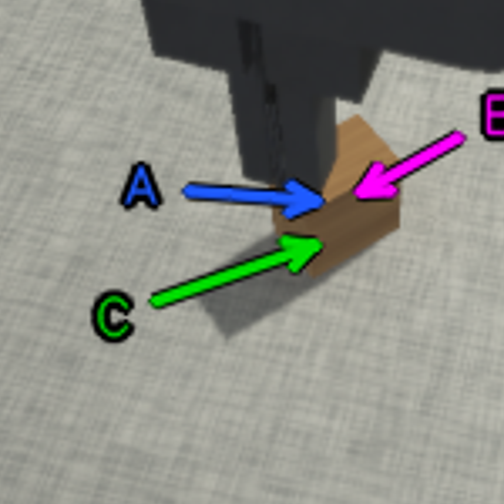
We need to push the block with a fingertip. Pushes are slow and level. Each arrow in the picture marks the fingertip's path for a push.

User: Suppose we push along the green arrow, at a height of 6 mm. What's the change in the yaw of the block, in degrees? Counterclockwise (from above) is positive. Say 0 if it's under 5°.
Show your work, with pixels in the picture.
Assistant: The push goes from (155, 301) to (314, 245).
In the picture, it goes mostly right.
The center of mass is at (335, 196). Projected to the push's height, it's at (336, 217).
The push's line passes below the center of mass.
Pushing right, below the center of mass, turns it counterclockwise.
Answer: 25
